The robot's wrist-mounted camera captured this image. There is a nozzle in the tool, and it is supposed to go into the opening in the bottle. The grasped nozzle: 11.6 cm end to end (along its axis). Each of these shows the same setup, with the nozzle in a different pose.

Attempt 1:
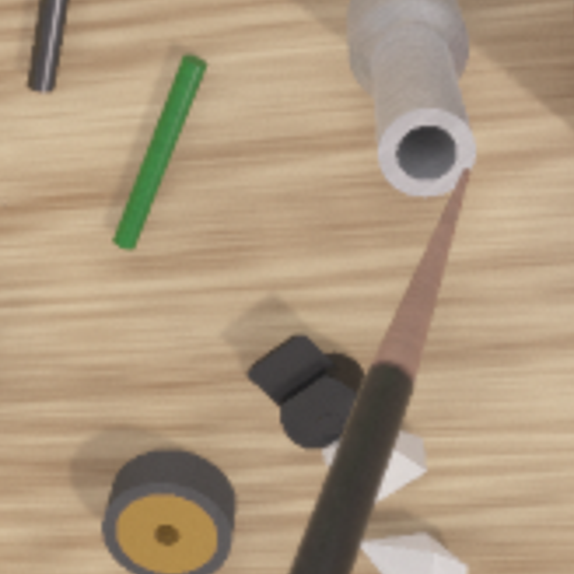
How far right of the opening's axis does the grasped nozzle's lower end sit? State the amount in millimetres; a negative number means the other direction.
6
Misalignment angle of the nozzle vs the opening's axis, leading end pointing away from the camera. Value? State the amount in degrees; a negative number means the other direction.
-7

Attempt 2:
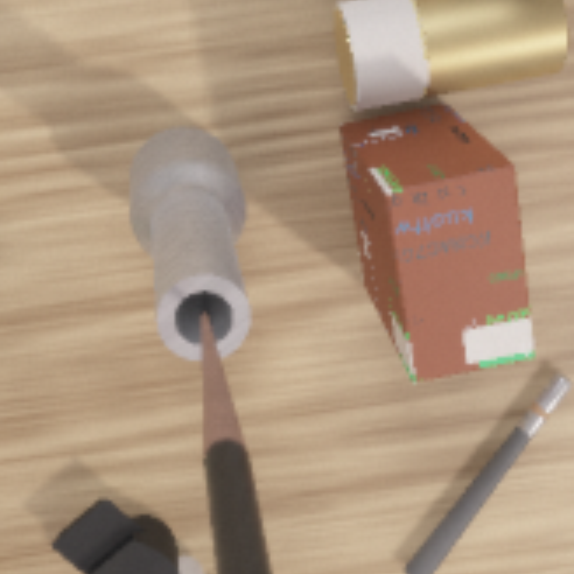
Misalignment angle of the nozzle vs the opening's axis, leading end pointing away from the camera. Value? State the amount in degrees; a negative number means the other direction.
0

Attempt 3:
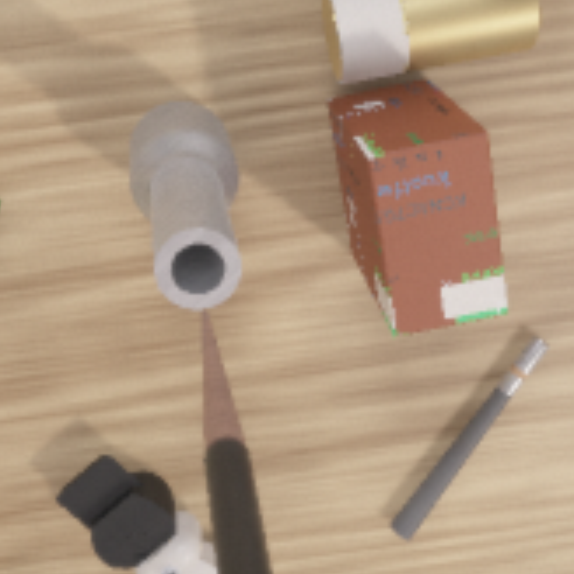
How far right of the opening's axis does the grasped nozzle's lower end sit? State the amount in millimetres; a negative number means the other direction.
0
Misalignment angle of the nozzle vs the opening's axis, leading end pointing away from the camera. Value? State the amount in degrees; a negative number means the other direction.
0

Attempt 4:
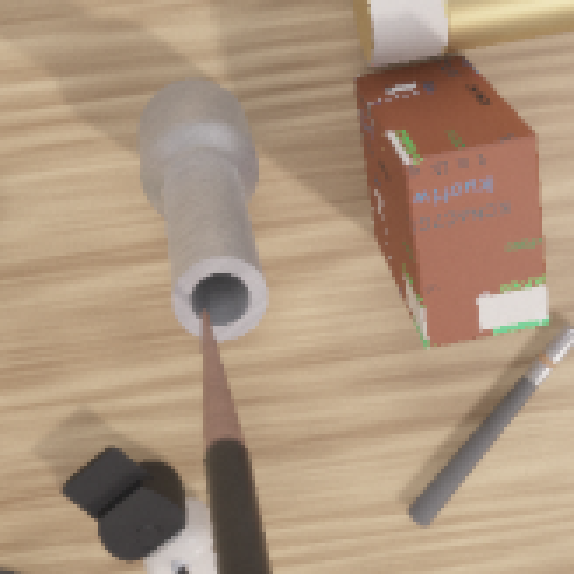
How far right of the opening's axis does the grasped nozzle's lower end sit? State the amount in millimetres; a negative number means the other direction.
-3
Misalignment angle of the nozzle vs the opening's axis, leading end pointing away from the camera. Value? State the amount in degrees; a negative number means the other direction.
6

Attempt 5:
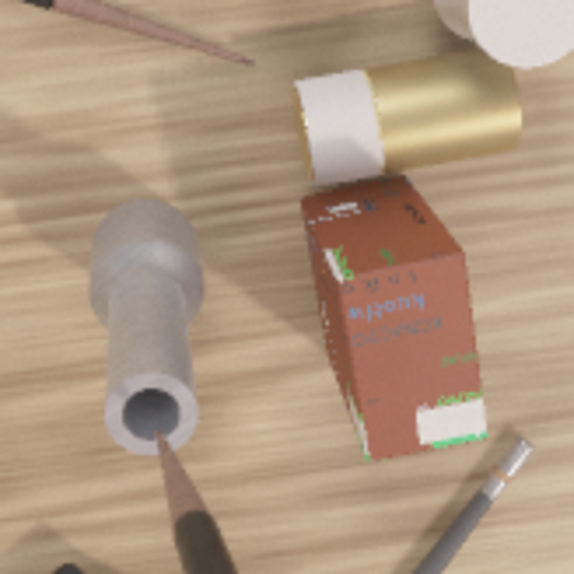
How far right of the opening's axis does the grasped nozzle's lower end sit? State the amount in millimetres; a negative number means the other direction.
1
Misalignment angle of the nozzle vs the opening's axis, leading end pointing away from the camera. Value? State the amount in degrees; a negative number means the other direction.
13
